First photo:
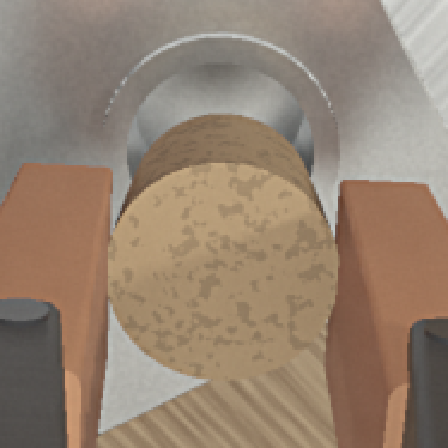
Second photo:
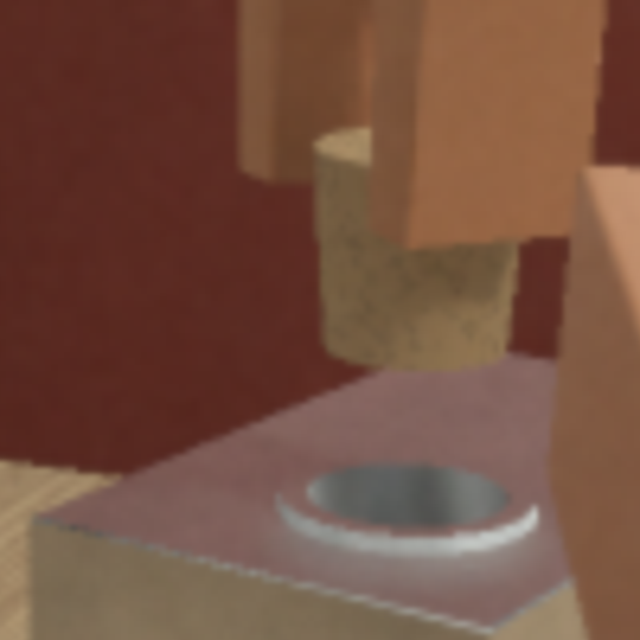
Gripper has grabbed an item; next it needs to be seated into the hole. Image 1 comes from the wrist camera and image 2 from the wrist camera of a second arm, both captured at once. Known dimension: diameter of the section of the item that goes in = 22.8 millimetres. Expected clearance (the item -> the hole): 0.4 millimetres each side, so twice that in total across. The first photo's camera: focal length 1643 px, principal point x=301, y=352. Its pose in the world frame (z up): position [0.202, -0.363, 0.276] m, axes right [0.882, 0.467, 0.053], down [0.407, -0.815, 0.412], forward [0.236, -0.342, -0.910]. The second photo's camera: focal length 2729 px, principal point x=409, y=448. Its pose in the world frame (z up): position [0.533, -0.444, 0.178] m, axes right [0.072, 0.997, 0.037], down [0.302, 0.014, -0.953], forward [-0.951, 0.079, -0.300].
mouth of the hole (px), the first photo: x=220, y=155
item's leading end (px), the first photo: x=222, y=200
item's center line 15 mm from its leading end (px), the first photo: x=222, y=246
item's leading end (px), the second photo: x=415, y=346
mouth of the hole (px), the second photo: x=408, y=494
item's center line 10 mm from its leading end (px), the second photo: x=418, y=262
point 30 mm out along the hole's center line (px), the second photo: x=418, y=244
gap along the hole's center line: 18 mm
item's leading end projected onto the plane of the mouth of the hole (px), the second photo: x=409, y=494
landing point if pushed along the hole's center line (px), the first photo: x=220, y=154
